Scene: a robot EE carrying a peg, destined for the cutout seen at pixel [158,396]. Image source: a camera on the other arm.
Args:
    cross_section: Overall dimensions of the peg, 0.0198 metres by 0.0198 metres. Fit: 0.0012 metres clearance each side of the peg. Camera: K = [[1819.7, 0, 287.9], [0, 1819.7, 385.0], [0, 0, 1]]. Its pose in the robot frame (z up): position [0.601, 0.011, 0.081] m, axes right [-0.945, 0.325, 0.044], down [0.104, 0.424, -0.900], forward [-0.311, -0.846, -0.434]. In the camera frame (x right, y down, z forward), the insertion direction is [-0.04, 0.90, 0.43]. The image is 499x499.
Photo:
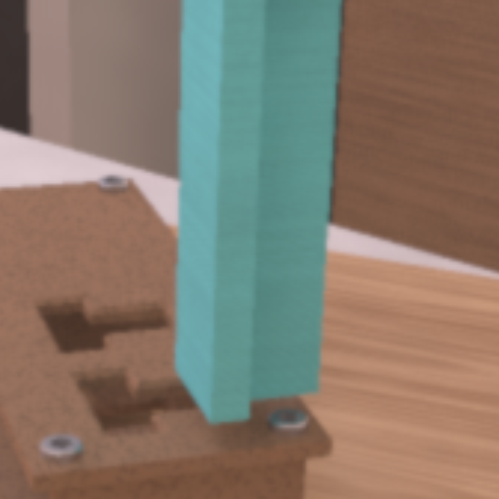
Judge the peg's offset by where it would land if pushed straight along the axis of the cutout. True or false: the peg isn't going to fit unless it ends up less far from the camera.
False

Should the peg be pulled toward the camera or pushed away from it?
pushed

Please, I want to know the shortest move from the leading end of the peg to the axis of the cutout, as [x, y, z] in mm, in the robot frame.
[12.8, -9.5, 0.0]

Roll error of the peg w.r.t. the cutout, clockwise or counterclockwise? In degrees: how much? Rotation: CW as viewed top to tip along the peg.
0°

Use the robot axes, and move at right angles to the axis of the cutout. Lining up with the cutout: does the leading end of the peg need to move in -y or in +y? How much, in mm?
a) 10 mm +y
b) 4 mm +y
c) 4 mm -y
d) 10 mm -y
d

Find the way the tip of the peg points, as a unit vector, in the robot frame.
[0.00, 0.00, -1.00]

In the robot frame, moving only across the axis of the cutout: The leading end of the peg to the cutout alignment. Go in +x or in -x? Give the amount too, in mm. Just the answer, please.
13 mm +x

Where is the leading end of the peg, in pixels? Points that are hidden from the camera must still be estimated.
(252, 389)

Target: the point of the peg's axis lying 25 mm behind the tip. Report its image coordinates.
(258, 242)

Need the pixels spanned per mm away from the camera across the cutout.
2.7

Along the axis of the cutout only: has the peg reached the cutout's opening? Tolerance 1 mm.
no

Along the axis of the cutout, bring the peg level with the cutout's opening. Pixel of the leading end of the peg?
(251, 413)
